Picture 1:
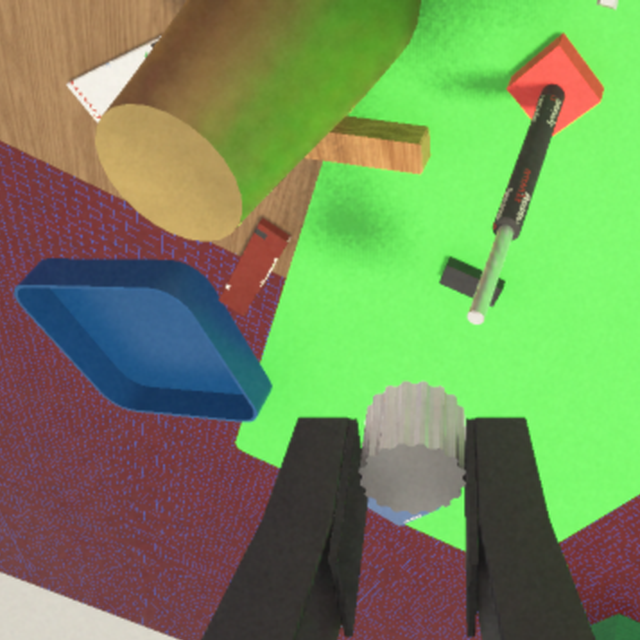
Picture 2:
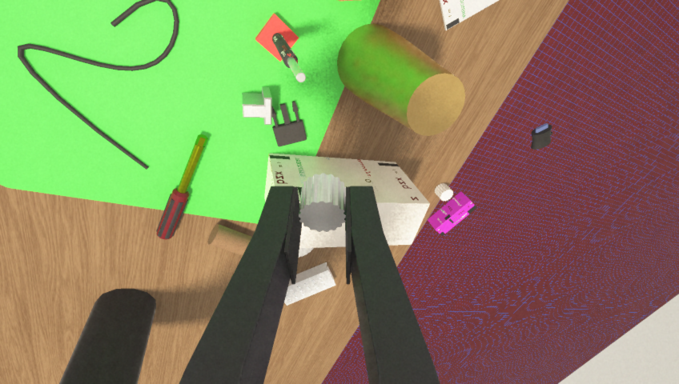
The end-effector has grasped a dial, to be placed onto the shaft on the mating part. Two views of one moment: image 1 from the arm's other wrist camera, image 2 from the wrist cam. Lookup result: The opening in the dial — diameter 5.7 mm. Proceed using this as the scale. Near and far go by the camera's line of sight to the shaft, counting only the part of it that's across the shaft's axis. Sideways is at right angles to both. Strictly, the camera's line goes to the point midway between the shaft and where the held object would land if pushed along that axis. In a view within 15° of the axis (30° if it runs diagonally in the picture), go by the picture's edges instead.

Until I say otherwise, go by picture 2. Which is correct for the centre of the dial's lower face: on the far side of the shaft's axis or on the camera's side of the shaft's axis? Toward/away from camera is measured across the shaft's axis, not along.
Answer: Far side
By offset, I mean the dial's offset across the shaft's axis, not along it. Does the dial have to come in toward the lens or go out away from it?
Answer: in
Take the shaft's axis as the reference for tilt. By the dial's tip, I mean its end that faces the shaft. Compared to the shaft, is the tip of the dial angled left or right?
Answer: Right.
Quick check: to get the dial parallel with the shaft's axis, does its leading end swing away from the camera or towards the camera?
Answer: Away
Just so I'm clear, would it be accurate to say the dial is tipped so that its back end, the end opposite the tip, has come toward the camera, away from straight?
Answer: No
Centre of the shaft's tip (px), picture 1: (475, 319)
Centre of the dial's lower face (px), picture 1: (416, 418)
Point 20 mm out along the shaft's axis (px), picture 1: (458, 368)
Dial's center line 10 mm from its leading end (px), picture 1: (414, 453)
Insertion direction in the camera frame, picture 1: [0.26, -0.79, 0.56]
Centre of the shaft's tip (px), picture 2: (301, 77)
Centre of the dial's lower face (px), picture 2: (323, 189)
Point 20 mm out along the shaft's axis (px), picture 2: (307, 88)
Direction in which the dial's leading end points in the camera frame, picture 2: [0.00, -0.71, 0.71]
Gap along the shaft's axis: 63 mm
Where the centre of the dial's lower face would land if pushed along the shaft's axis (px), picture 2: (301, 133)
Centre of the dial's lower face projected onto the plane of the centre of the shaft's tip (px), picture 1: (487, 227)
